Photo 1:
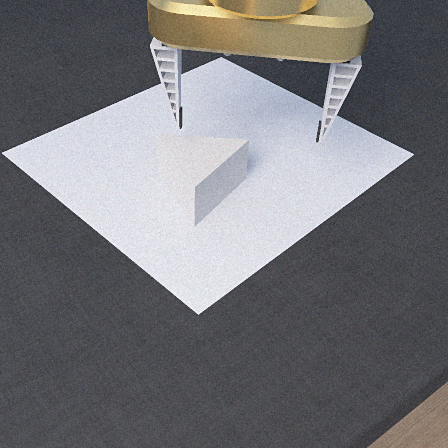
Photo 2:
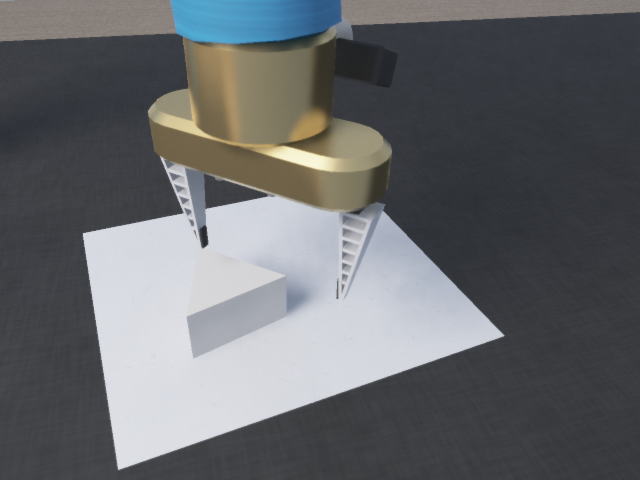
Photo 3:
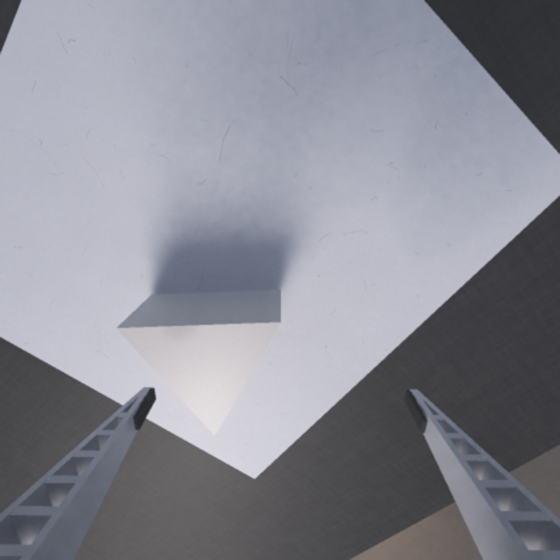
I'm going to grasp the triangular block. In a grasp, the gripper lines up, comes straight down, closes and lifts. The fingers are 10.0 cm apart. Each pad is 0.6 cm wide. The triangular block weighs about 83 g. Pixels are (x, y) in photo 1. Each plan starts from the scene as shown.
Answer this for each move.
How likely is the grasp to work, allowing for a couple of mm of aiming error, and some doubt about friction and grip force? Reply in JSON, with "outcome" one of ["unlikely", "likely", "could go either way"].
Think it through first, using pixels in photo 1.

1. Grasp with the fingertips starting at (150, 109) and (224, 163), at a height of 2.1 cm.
Way in: a finger hits the triangular block at (227, 144).
Answer: {"outcome": "unlikely"}

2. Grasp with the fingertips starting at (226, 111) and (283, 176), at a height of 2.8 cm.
Way in: clear.
Between the pads: nothing. They close 0.7 cm to the side of it.
Answer: {"outcome": "unlikely"}
